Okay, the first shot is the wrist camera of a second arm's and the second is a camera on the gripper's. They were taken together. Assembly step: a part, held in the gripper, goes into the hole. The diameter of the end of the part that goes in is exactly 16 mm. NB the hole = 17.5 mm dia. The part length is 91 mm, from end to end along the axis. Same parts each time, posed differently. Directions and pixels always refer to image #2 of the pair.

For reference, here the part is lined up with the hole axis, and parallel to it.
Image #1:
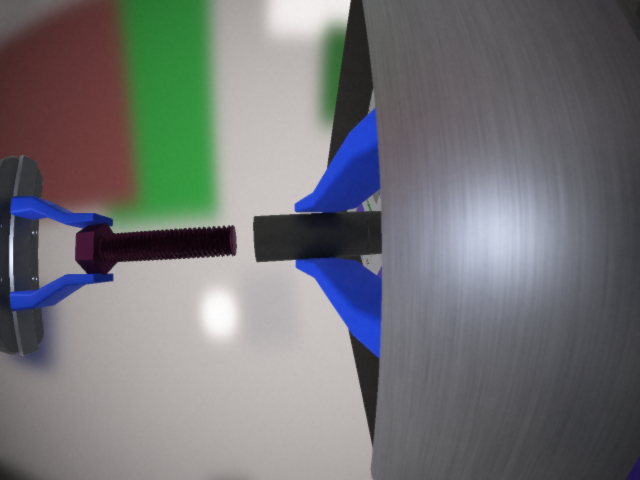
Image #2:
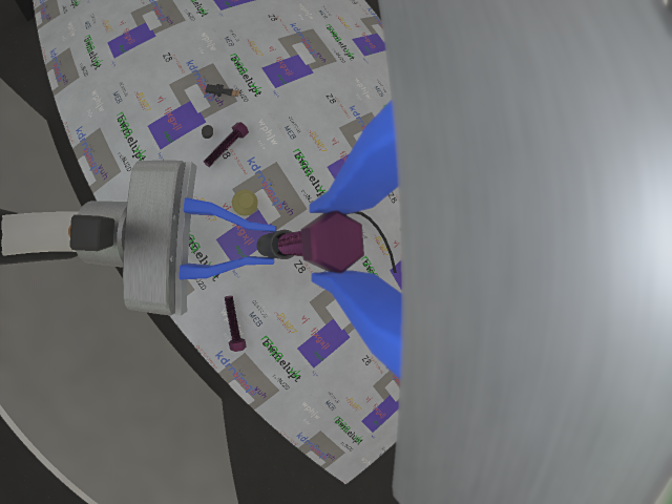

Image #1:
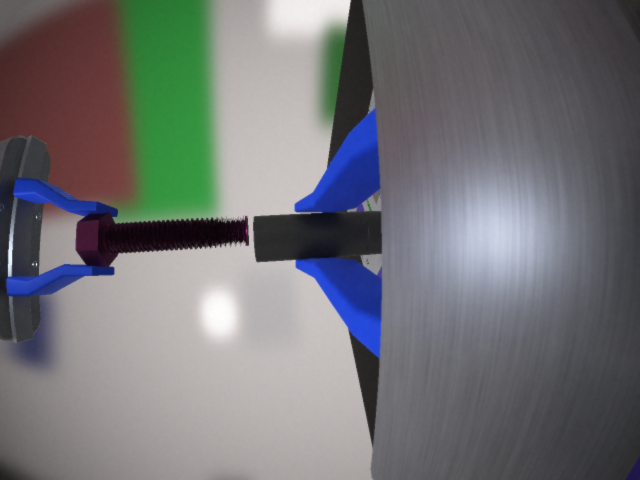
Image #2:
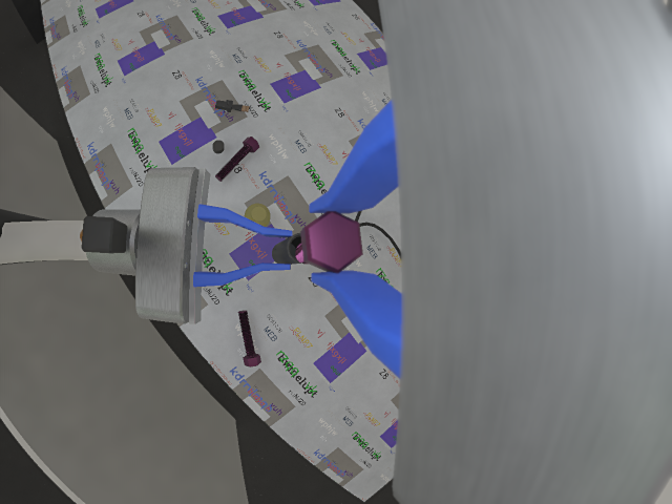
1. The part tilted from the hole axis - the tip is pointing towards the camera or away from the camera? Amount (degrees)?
Away, 7 degrees
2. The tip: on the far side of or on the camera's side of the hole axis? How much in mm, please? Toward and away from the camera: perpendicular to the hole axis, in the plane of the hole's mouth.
Far side, 1 mm
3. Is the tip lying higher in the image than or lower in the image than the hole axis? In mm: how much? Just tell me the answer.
Lower, 5 mm
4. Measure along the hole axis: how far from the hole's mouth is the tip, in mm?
4 mm

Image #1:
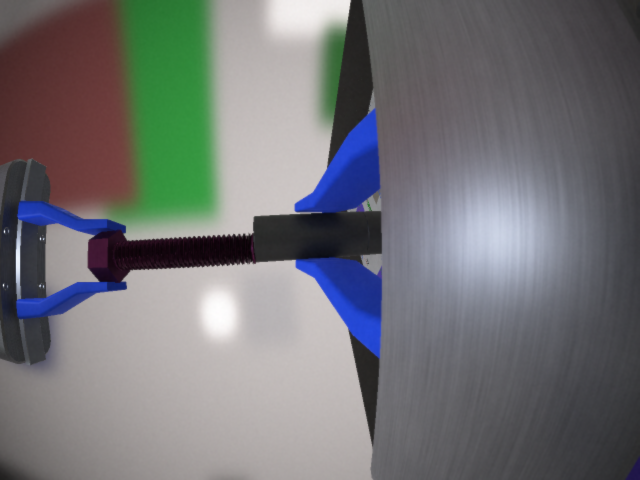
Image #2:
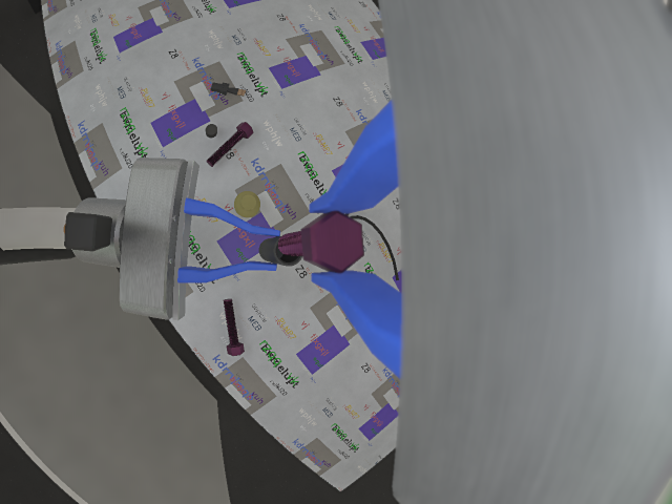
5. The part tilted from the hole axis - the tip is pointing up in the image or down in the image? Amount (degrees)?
0 degrees
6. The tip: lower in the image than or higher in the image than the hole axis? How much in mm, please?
Higher, 5 mm
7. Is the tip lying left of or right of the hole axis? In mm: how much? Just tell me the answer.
Left, 1 mm
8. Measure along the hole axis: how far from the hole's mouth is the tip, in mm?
0 mm
